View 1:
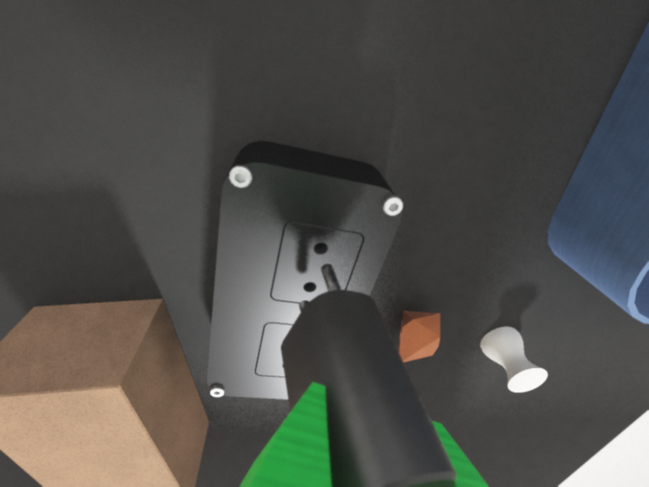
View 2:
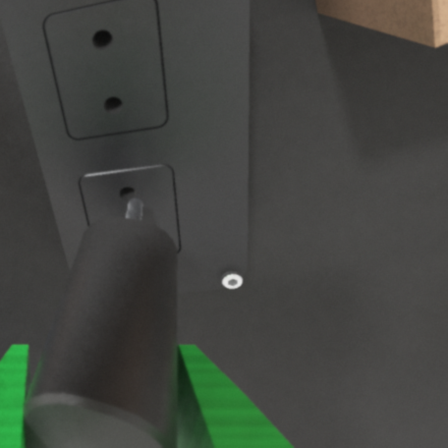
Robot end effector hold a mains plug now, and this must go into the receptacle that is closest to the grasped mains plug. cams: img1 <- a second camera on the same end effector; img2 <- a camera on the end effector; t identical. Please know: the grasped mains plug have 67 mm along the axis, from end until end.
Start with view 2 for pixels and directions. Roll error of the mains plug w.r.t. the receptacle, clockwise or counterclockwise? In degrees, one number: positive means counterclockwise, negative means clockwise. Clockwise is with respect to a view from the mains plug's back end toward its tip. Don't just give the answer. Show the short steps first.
Across its tip, its midline runs from (126, 226) to (139, 229)
Matched to the receptacle, that would run from (126, 227) to (139, 227)
So it's rolled about 13° clockwise
So: -13
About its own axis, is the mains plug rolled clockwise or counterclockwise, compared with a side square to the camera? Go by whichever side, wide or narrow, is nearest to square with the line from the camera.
Counterclockwise
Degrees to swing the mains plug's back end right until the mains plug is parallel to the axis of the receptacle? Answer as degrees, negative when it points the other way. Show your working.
Tip at (133, 227)
50 mm back along its center line: (107, 375)
If it were straight, that would be at (150, 387)
The difference has a component of 41.3 px left
At about 4.99 px/mm, that's 41.3 / 4.99 = 8.3 mm
Its back end leans asin(8.3 / 50) = 10° that way, so its tip points right
So: 10
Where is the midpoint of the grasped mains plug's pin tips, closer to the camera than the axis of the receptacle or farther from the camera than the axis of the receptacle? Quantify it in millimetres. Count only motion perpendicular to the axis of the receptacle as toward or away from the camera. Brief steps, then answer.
View 2: tip at (133, 227), receptacle at (131, 216)
View 1: tip at (314, 285), receptacle at (315, 268)
Let g be the gap along the axis, d the offset away from view 2's camera, and s the offset to the right in view 2
s ≈ 0.1 mm
In view 2 it looks 3.4 mm out along the axis: 0.61 g + 0.79 d = 3.4
In view 1 it looks 6.3 mm out along the axis: 0.61 g - 0.75 d - 0.28 s = 6.3
Solving: g = 8.0 mm, d = -1.9 mm
So: Closer, 1.9 mm
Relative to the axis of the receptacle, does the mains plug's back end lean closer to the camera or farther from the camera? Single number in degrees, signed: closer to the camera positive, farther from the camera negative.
3
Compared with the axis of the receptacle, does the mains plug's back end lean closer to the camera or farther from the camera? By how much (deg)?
Closer, 3 deg
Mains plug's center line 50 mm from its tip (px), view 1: (357, 428)
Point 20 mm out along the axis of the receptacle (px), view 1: (319, 304)
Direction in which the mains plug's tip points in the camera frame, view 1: [-0.23, -0.60, 0.76]
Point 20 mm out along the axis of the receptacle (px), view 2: (136, 259)
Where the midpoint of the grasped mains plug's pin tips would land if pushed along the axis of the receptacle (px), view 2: (131, 212)
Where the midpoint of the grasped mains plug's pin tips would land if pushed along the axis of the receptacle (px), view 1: (313, 272)
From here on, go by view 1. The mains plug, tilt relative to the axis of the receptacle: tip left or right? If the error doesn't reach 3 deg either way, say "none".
Left
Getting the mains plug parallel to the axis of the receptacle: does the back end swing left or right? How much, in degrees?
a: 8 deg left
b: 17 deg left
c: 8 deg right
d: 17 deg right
a
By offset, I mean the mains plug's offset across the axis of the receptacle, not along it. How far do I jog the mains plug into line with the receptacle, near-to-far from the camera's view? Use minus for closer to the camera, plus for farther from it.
-1.8 mm
